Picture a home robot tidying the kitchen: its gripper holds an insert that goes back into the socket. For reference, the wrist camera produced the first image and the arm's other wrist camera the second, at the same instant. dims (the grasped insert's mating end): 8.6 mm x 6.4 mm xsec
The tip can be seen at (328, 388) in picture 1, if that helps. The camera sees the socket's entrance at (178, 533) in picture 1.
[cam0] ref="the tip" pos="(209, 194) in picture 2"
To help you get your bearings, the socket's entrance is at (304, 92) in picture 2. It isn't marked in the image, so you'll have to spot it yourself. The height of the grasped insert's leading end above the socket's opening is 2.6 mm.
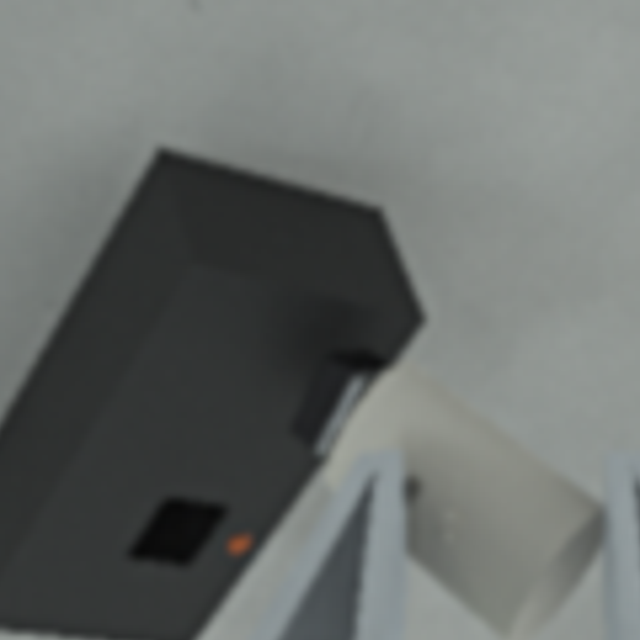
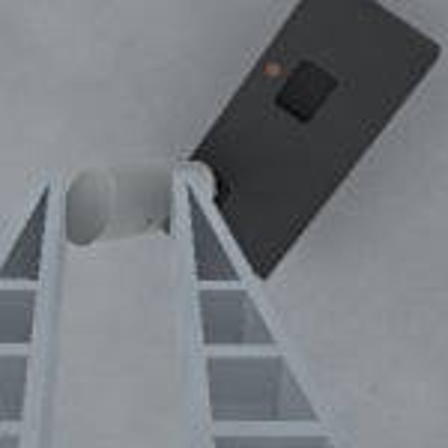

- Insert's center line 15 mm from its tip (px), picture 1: (450, 490)
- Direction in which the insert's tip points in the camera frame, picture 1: [-0.73, -0.57, 0.37]
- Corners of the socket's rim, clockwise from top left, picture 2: (303, 57), (338, 82), (306, 125), (272, 101)
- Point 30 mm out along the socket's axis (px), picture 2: (275, 128)
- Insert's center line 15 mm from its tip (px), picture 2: (146, 200)
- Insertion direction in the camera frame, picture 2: [0.31, -0.19, 0.93]
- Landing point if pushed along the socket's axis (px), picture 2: (212, 190)
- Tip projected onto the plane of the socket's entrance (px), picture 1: (321, 367)
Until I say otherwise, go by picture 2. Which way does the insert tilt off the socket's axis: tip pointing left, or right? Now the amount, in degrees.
30° right
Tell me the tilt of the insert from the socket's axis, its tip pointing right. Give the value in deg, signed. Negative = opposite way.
30
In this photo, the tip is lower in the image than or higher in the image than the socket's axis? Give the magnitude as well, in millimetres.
18.2 mm lower
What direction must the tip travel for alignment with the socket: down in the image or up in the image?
Up
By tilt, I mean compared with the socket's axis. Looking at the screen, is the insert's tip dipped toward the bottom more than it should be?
Yes
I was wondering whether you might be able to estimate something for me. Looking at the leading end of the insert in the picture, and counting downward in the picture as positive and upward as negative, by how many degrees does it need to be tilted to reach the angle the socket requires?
-7°
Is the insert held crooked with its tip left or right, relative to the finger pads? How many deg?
47° right
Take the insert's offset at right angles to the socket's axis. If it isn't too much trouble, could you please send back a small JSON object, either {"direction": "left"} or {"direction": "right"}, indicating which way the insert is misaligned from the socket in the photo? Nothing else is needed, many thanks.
{"direction": "left"}
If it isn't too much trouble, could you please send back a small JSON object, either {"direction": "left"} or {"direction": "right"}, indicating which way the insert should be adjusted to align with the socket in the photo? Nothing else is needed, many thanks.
{"direction": "right"}
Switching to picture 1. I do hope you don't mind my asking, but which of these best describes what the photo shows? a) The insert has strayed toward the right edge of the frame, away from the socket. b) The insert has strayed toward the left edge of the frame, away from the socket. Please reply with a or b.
a
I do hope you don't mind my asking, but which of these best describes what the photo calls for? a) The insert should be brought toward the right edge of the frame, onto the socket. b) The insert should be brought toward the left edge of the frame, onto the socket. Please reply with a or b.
b
